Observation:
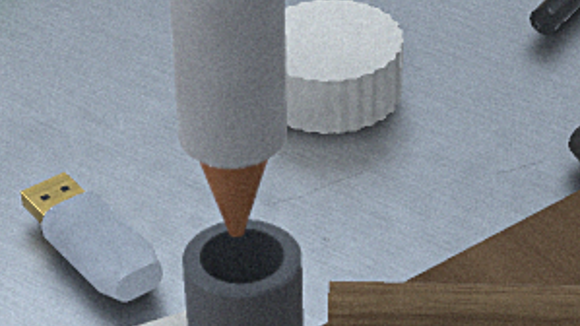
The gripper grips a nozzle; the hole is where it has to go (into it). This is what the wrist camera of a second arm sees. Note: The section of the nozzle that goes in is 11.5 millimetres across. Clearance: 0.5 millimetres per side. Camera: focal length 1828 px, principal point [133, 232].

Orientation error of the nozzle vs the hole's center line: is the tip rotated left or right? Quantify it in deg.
1° left
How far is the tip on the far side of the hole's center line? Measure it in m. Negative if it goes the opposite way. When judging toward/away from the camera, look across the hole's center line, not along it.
+0.0003
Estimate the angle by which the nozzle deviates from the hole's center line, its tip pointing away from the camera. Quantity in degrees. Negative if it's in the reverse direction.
0
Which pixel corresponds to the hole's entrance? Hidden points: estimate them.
[241, 255]
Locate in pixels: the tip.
[236, 231]
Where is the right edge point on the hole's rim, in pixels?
[284, 253]
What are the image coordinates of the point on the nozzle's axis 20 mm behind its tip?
[232, 122]
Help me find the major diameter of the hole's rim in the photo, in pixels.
85
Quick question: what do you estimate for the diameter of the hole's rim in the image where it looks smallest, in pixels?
55
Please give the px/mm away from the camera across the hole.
4.4
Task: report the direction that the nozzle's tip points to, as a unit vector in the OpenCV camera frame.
[0.07, 0.76, 0.65]
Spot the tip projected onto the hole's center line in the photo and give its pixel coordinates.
[240, 233]
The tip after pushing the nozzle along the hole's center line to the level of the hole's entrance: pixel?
[237, 254]
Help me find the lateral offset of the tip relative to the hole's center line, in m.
0.0007
